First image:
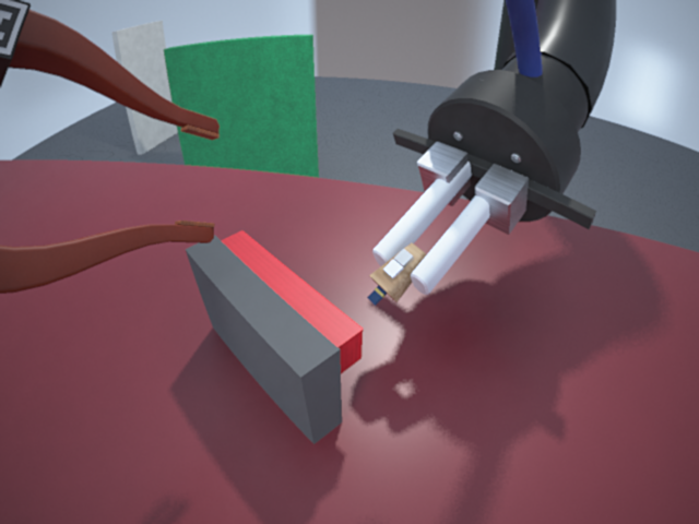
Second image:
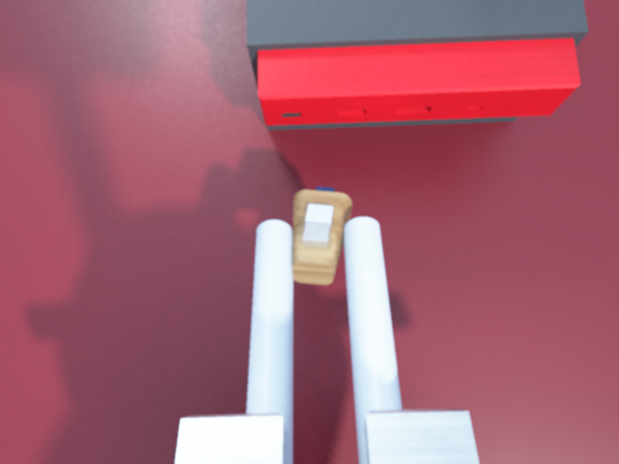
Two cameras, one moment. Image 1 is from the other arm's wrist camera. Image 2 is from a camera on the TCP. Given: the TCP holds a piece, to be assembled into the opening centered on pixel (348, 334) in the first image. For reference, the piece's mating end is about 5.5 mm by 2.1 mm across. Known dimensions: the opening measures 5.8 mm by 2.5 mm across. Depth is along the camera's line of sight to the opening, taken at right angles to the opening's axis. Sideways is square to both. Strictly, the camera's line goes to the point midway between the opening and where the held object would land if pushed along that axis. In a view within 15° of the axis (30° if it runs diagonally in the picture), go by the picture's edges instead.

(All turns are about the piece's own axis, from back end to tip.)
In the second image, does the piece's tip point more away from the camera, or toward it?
Away
